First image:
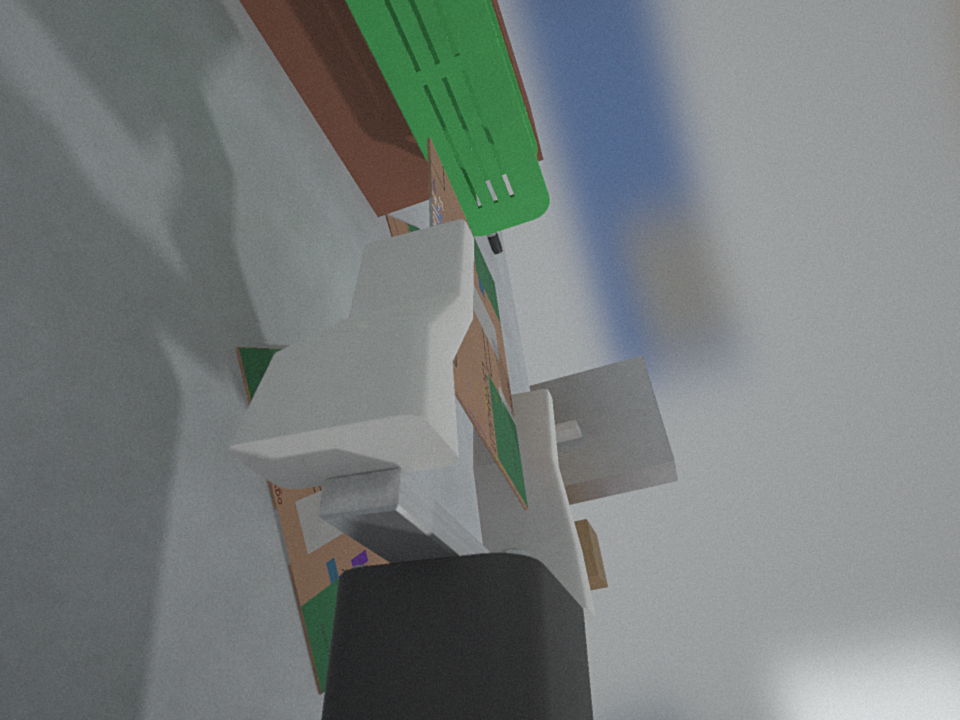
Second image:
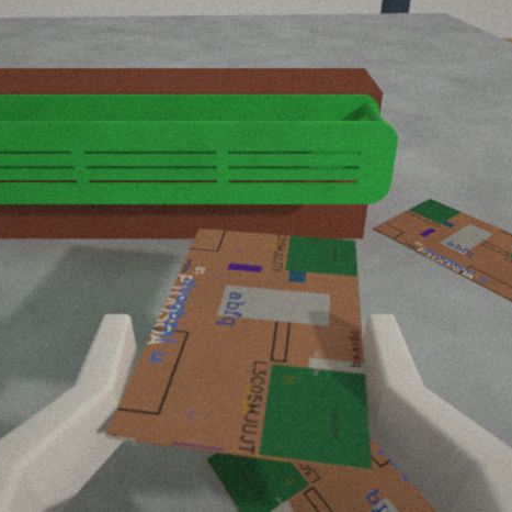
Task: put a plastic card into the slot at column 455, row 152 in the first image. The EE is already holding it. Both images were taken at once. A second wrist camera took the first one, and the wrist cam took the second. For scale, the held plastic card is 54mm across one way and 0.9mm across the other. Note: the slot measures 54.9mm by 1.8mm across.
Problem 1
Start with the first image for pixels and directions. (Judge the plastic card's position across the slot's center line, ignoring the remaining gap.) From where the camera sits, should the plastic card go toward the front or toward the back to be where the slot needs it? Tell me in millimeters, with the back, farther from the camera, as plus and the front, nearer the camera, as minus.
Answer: +10 mm
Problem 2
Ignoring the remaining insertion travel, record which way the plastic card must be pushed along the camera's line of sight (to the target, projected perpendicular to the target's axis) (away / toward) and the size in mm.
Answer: Away, 10 mm
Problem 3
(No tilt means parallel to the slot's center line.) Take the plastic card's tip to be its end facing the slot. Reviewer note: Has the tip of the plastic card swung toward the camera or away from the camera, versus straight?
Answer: The tip has swung 9° away from the camera.
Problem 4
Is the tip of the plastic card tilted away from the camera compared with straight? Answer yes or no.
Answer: yes
